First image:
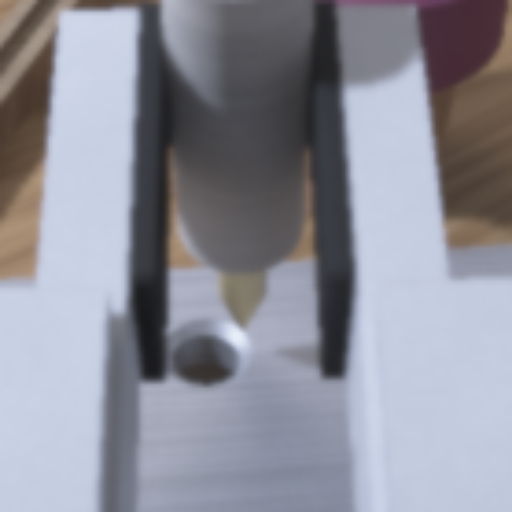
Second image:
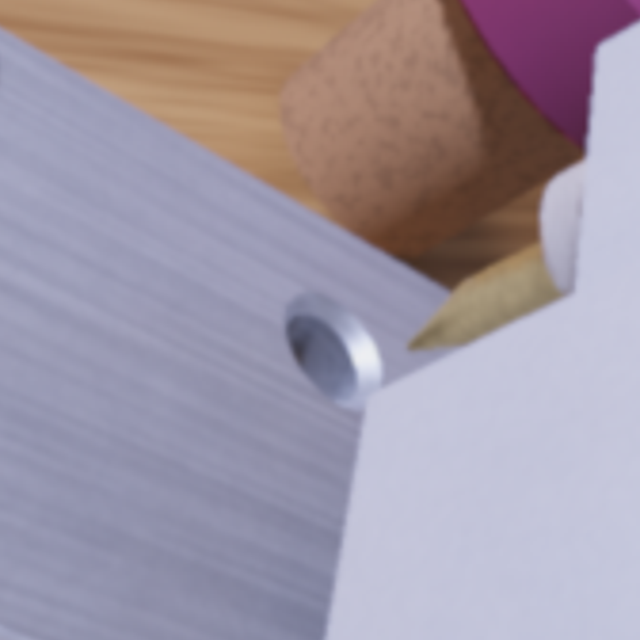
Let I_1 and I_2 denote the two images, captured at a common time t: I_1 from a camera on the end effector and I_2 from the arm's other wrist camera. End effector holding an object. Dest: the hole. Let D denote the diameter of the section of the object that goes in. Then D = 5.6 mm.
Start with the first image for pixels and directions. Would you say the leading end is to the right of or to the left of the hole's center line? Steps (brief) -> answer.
Leading end at (243, 327), hole at (206, 352)
Gap along the axis ≈ 4.5 mm
Pushed straight in, it lands at (242, 353)
Its miss has a component of 35.3 px right
Scale that way ≈ 8.41 px/mm
Offset = 35.3 / 8.41 = 4.2 mm
Answer: Right
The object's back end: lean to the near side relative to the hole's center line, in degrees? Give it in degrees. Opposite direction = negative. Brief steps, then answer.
If it were straight, the object would be seen about 42° from end-on
It's seen about 31° from end-on
Its back end leans 42 - 31 = 11° to the near side, so its leading end points to the far side
Answer: 11
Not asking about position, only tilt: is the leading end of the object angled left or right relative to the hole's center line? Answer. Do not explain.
Right
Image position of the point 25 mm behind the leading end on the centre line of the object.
(241, 201)
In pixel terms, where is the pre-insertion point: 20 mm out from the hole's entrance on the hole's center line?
(208, 232)
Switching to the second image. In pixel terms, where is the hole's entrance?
(333, 349)
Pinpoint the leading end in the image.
(410, 347)
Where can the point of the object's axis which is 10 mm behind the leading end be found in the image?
(496, 303)
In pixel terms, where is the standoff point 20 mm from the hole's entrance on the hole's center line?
(516, 226)
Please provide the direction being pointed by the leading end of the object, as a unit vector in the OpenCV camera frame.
[-0.78, 0.41, 0.48]
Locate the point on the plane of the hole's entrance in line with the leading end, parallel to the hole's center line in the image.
(370, 373)
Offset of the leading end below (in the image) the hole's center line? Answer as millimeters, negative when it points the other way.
3.3
